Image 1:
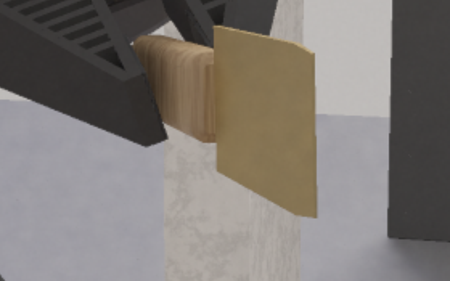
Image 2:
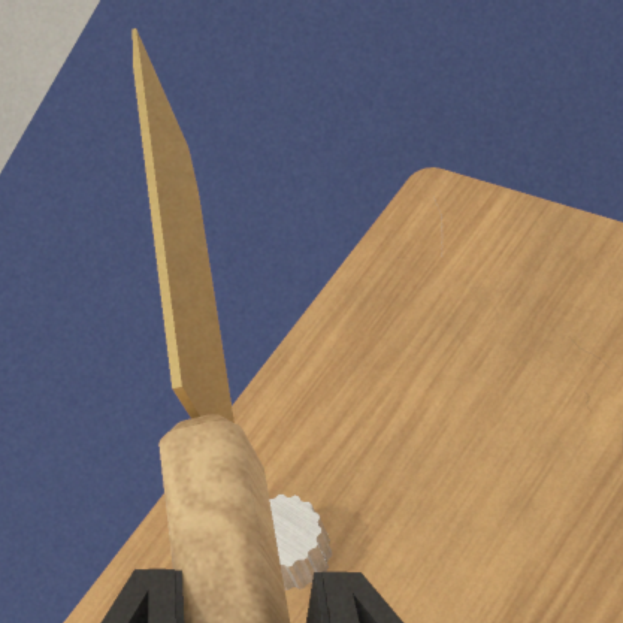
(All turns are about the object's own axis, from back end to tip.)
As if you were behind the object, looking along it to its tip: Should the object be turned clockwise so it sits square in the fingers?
Yes

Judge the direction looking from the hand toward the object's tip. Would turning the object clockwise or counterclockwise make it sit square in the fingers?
Clockwise

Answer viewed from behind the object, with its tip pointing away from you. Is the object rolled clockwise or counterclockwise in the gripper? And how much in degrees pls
Counterclockwise, 19°

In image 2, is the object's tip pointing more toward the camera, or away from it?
Away

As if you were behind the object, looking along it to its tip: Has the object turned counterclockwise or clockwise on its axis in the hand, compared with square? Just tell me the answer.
Counterclockwise
